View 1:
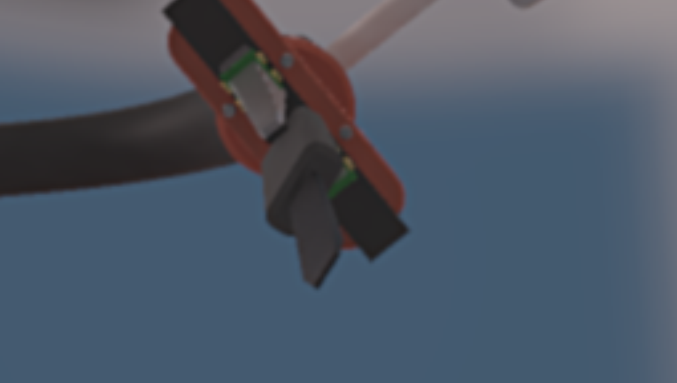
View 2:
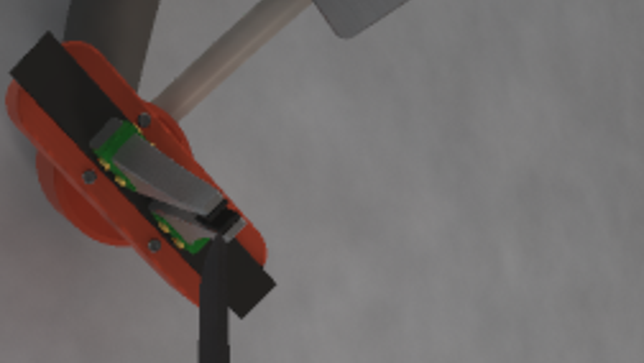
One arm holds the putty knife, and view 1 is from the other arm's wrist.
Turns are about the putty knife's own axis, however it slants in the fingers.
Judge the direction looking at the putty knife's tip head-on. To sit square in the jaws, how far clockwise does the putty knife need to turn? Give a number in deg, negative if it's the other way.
19.2

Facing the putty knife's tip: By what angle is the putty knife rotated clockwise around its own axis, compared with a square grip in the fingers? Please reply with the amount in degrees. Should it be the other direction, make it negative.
-19.2

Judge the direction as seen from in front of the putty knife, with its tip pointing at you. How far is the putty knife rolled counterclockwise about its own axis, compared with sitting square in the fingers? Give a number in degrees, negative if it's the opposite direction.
19.2

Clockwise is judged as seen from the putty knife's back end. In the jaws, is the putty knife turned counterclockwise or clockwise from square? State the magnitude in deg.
19.2 degrees clockwise

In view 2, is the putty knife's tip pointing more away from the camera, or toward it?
away
